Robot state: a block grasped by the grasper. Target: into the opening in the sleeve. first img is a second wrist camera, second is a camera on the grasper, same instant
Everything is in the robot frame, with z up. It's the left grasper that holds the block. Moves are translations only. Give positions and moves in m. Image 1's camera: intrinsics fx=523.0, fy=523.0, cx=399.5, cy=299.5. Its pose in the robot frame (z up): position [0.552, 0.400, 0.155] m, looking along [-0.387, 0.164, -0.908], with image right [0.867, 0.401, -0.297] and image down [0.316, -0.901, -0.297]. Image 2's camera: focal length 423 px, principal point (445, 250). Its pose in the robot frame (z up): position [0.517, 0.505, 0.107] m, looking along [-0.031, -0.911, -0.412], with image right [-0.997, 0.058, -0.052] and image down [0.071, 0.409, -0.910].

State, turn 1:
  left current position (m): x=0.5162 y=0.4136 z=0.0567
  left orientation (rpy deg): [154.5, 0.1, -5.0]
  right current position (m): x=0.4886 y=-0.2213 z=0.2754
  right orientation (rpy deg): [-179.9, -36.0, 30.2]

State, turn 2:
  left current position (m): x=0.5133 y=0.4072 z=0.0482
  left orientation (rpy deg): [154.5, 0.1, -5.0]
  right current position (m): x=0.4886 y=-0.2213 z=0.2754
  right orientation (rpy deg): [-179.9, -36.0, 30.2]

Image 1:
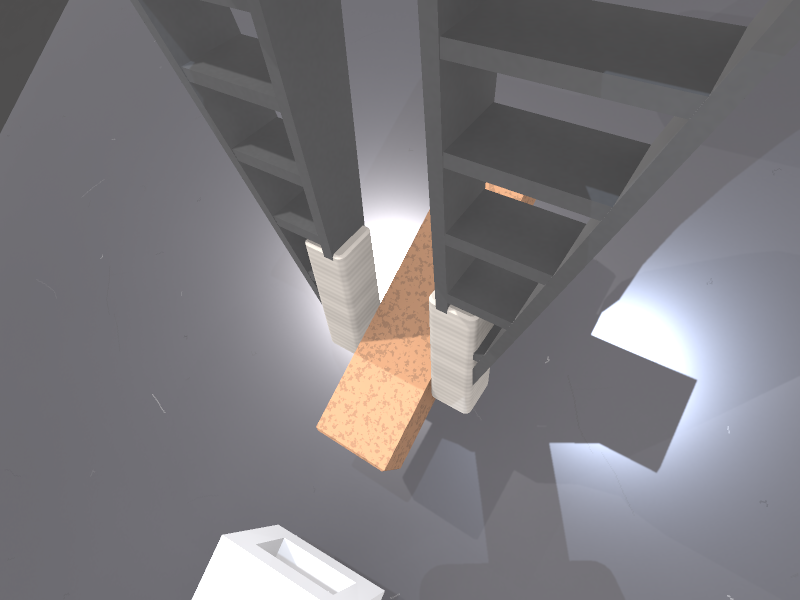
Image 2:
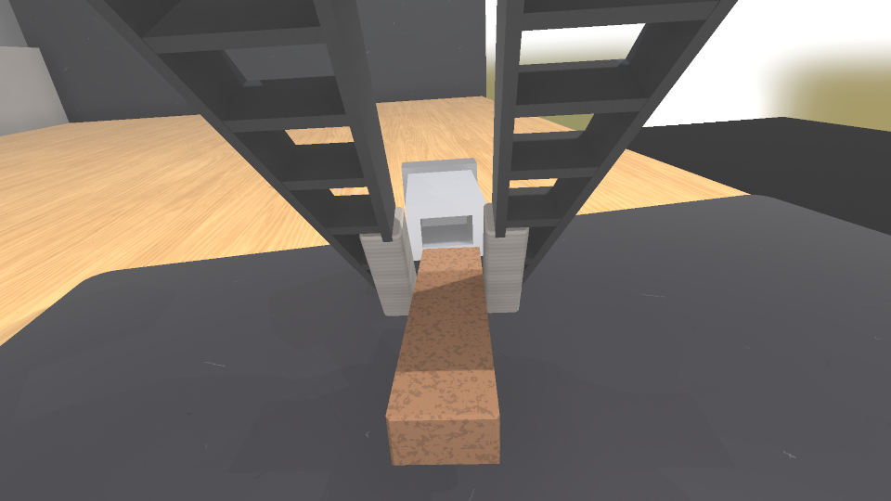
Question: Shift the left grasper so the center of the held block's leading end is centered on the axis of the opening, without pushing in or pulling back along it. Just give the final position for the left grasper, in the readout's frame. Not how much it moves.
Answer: x=0.5133 y=0.4072 z=0.0488
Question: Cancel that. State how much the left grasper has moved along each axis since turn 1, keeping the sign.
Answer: x=-0.0029 y=-0.0064 z=-0.0085
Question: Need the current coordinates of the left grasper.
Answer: x=0.5133 y=0.4072 z=0.0482
